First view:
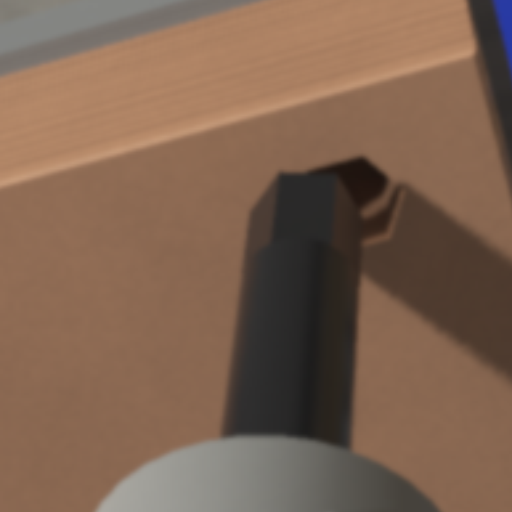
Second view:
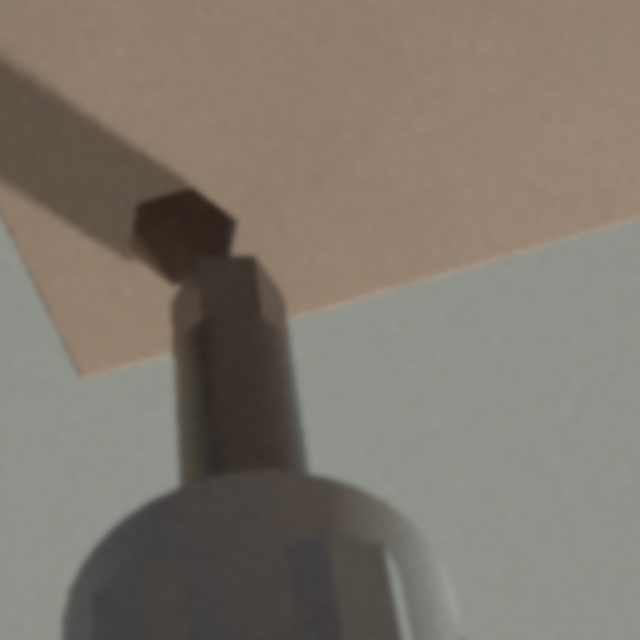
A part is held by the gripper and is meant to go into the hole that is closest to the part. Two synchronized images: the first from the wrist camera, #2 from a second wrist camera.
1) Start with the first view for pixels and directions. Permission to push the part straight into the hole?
Not yet. Tilt the part's back end 4° right and 3° to the near side, pivoting on its tip. Twist it 18° counterclockwise, as seen from its back end. Shift the part 3 mm right and 3 mm to the far side. Then push it straight in.
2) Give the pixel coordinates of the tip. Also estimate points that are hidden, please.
(306, 211)
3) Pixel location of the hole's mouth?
(348, 205)
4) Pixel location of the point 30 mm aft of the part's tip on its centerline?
(283, 470)
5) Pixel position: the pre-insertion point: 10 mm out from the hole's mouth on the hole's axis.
(353, 273)
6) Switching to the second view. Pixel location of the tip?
(227, 296)
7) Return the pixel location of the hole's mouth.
(182, 237)
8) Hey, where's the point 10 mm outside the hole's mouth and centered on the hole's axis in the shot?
(177, 306)
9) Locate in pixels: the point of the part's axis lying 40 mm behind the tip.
(259, 631)
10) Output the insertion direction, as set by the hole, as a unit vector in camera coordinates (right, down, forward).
[-0.03, -0.56, 0.83]
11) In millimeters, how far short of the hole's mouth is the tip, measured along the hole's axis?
5 mm
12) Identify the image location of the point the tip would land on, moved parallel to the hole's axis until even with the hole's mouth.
(228, 262)
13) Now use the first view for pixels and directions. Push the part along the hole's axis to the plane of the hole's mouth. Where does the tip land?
(305, 179)
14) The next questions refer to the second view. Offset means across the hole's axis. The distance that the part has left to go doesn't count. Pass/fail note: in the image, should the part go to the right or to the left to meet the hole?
To the left
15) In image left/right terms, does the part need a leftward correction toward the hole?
Yes
